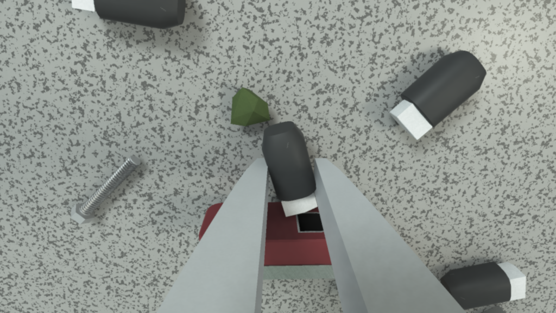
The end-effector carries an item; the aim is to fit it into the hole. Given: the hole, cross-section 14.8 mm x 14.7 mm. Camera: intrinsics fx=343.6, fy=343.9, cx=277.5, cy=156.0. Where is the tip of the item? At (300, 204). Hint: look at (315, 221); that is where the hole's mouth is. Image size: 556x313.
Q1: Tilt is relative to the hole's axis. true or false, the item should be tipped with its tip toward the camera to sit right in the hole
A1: true
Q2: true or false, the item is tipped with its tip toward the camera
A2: false
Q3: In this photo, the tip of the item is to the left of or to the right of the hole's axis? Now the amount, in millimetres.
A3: 7 mm left
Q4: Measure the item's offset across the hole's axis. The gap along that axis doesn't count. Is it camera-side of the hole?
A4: No.
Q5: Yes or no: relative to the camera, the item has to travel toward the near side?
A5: Yes
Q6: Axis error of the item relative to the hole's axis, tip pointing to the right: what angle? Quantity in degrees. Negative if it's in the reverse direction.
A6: 15
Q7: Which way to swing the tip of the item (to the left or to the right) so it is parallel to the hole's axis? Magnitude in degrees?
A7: 15° left
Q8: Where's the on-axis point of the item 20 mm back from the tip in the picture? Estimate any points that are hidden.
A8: (289, 166)
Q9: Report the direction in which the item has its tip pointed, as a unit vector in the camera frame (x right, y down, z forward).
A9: [0.27, 0.88, 0.39]
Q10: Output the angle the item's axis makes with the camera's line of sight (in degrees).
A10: 58
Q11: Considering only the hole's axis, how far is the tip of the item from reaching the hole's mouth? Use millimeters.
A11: 4 mm
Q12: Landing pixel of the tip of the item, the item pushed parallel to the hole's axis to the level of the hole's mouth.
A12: (300, 211)
